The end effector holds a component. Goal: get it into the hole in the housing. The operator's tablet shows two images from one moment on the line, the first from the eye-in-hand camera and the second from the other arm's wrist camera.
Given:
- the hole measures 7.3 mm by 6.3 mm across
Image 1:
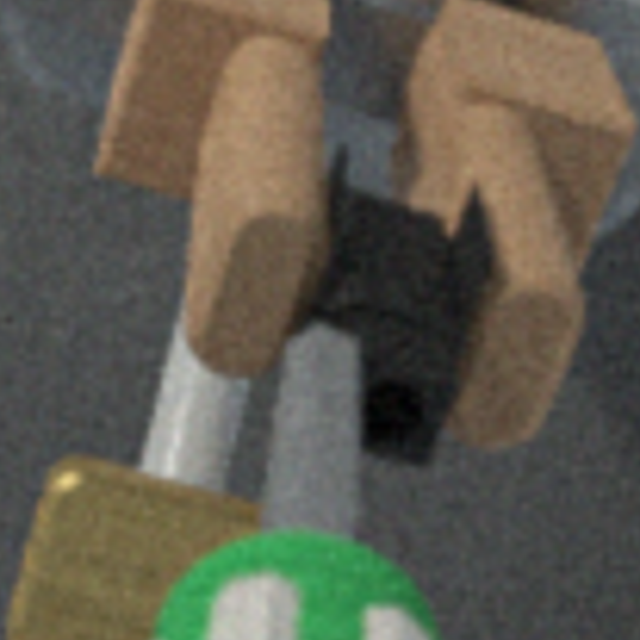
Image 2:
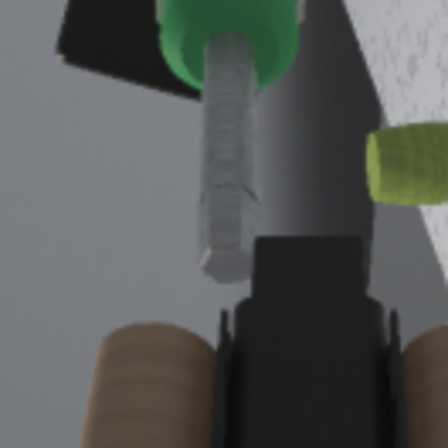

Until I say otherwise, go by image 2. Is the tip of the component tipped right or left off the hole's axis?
Right
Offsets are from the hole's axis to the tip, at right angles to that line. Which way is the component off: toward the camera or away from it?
Away from the camera, 7.4 mm.
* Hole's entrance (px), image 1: (388, 412)
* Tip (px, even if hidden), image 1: (323, 358)
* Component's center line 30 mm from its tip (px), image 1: (306, 539)
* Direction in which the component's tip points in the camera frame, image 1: [0.07, -0.42, 0.90]
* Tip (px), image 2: (229, 266)
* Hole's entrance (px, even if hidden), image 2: (309, 269)
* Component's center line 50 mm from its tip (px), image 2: (229, 19)
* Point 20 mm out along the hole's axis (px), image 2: (309, 148)
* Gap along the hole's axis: 7.6 mm
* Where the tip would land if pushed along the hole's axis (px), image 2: (225, 315)
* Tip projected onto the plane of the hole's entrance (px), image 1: (321, 321)
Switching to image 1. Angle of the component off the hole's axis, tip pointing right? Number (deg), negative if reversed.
3
